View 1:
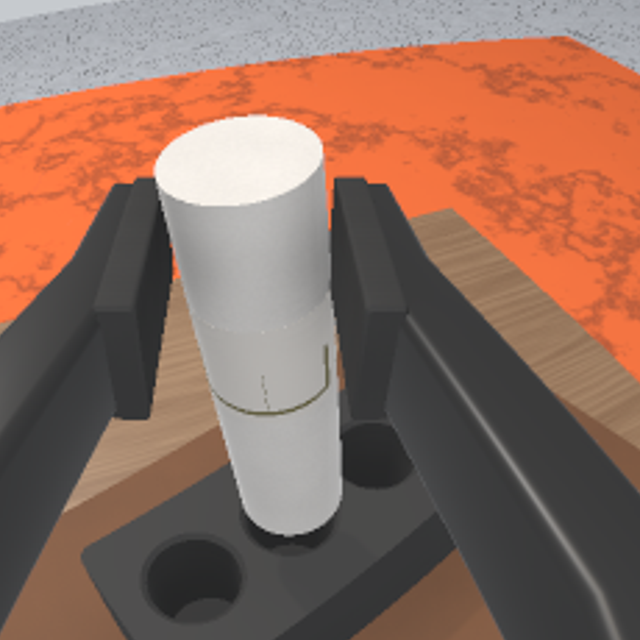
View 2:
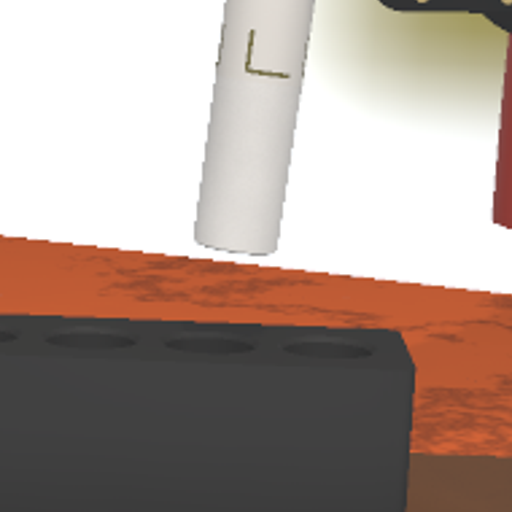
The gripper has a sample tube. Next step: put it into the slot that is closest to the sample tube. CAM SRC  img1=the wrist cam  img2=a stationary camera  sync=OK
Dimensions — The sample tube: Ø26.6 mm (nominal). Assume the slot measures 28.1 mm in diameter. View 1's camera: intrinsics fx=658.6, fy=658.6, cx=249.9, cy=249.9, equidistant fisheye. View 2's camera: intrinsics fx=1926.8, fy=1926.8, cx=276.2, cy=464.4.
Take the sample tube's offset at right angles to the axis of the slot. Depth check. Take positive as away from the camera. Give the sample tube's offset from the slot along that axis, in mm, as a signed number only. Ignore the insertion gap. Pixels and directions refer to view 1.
-11
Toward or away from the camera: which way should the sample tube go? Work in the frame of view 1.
Away from the camera
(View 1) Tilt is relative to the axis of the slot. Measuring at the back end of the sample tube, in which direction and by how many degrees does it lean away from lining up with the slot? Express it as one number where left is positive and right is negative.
+4°
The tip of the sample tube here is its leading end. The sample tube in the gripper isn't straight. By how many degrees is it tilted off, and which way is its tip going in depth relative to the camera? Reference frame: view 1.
4°, tip away from the camera
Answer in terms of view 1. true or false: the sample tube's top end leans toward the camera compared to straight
true
